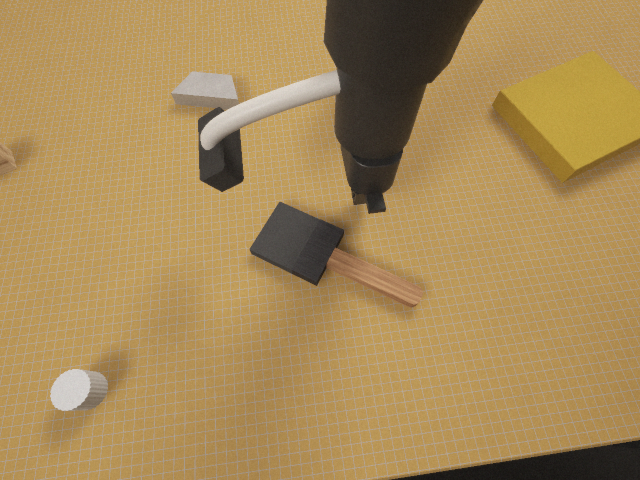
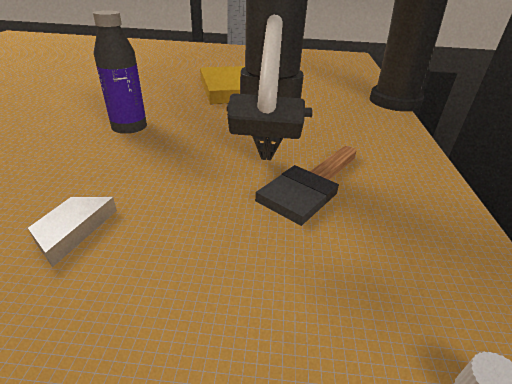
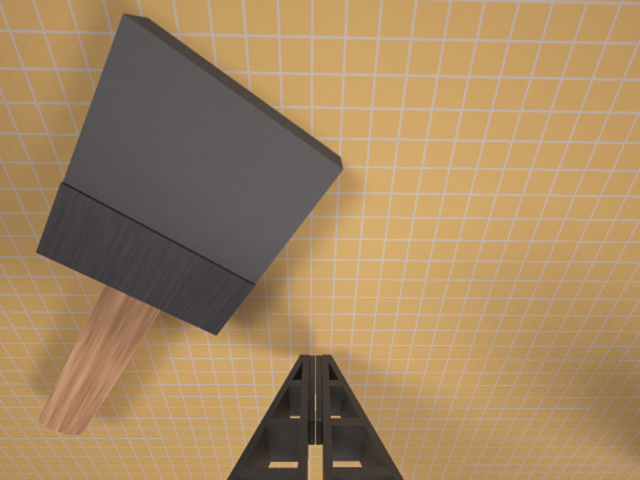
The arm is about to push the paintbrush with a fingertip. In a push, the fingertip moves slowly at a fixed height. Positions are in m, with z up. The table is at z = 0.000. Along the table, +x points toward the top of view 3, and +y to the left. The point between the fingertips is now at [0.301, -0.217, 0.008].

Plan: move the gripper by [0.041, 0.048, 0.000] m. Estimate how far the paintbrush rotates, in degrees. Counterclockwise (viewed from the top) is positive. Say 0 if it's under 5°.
0

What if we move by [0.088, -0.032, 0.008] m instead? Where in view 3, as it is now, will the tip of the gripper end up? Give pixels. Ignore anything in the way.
[446, 140]

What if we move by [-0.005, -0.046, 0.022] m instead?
[452, 430]

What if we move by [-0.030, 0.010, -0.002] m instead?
[294, 410]
